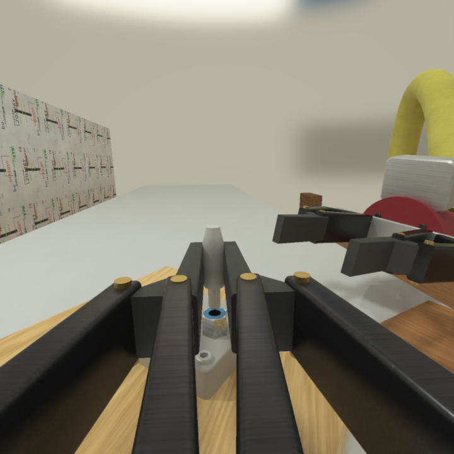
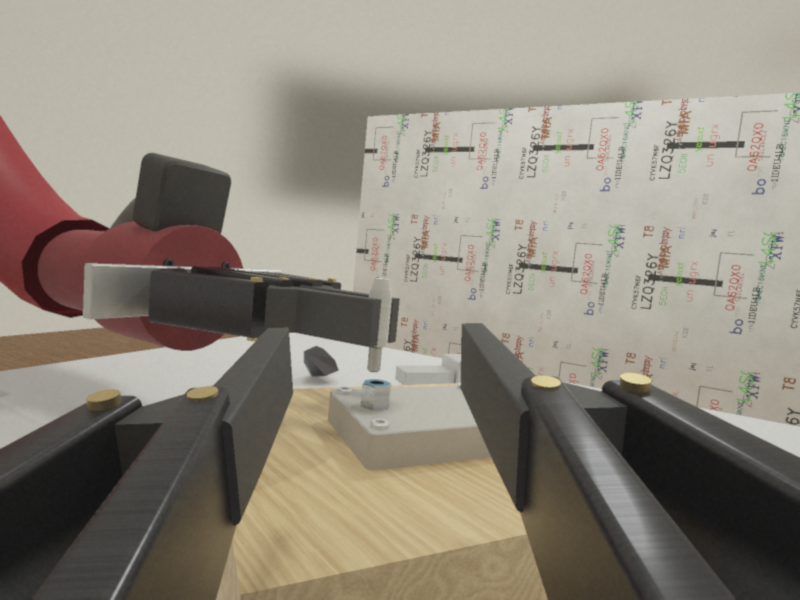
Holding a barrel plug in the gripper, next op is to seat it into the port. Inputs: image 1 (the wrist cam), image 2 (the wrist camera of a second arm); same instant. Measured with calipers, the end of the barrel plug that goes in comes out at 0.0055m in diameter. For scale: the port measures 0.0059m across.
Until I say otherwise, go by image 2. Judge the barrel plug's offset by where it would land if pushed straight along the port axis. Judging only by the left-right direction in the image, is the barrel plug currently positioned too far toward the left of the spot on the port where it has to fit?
Yes
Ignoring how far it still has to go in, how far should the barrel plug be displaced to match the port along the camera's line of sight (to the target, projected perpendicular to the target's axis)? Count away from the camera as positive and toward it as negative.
-1.2 mm
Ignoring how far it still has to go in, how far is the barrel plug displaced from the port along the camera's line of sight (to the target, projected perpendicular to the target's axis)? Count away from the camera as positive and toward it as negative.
+1.2 mm
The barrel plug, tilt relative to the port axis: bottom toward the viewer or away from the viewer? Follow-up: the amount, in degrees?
0°
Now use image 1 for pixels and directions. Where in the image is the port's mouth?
(214, 313)
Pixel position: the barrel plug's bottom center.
(214, 307)
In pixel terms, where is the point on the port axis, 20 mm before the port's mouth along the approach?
(213, 273)
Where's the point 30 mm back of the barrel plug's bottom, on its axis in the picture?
(213, 244)
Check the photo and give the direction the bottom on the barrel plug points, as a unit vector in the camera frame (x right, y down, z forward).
[0.01, 0.97, 0.23]
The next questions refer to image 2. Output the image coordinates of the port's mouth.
(377, 382)
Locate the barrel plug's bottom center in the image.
(373, 371)
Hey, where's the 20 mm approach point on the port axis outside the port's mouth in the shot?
(381, 334)
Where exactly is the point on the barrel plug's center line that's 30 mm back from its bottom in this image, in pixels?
(380, 298)
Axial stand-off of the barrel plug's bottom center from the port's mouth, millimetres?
4.2 mm
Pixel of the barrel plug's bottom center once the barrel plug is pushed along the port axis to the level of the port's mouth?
(372, 381)
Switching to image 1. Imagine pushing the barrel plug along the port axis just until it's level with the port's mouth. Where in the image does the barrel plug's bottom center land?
(214, 315)
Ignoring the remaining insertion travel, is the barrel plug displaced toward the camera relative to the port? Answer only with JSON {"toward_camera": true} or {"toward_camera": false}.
{"toward_camera": true}
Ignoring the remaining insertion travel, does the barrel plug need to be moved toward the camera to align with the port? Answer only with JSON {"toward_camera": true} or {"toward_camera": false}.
{"toward_camera": false}
